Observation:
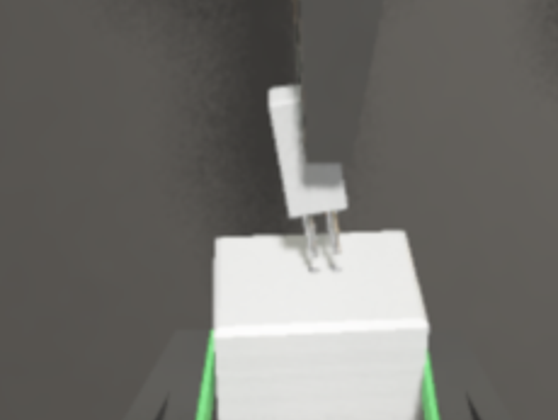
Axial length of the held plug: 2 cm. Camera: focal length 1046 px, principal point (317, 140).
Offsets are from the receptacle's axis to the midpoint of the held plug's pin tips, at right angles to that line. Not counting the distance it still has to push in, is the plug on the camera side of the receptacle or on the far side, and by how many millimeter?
On the camera side, 2.9 mm.

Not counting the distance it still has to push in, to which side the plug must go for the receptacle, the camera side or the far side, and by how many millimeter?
To the far side, 2.9 mm.

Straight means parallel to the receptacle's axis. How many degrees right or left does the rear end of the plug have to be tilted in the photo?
9° right.

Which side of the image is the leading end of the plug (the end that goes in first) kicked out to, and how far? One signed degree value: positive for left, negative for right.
-9°

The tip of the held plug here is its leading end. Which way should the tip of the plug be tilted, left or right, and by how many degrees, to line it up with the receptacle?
Left, 9 degrees
